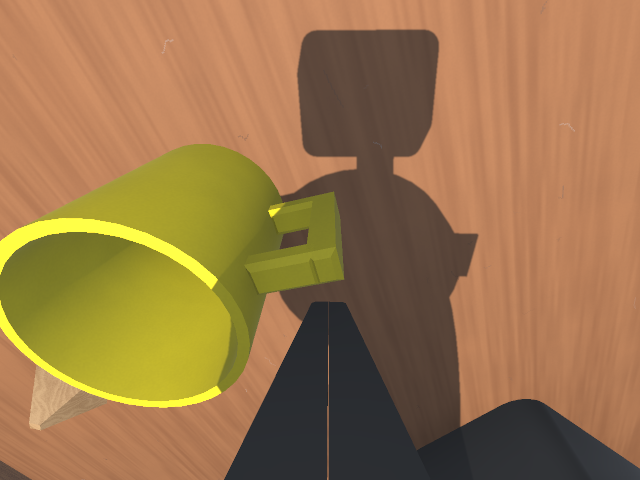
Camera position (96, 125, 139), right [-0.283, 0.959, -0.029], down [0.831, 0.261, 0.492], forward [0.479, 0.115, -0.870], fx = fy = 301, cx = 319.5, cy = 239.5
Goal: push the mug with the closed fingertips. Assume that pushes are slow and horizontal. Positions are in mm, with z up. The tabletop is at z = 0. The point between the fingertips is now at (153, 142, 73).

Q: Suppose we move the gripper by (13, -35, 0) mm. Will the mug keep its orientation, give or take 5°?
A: Yes

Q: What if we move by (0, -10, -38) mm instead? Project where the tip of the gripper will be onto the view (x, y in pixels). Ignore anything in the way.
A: (304, 233)

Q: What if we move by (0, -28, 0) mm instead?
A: (233, 282)
